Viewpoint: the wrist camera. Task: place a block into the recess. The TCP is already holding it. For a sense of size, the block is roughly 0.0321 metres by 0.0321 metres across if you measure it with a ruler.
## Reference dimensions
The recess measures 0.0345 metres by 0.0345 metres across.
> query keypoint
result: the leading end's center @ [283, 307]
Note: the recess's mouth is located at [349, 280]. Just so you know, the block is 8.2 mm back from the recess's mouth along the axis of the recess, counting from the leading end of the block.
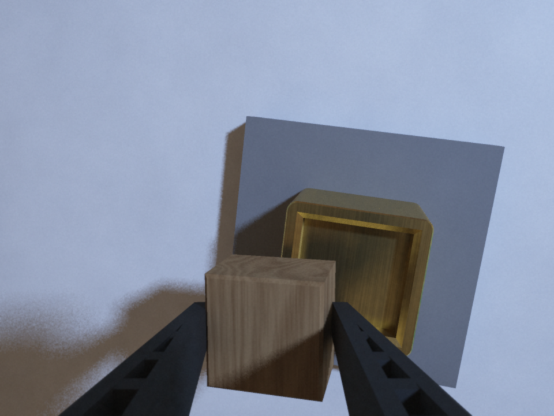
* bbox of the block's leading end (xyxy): [236, 256, 332, 359]
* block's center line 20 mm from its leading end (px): [265, 332]
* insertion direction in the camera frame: [0.17, -0.17, 0.97]
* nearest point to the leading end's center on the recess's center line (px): [348, 288]
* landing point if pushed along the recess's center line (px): [287, 298]
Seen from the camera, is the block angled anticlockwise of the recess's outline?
Yes
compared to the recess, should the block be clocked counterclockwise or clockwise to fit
clockwise
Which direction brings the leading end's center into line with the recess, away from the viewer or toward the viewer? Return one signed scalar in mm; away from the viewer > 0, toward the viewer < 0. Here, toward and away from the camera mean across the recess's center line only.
-12
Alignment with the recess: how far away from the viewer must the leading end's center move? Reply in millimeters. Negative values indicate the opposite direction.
-12
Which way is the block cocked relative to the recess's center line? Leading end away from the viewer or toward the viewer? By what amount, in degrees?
away, 1°
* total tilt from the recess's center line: 4°
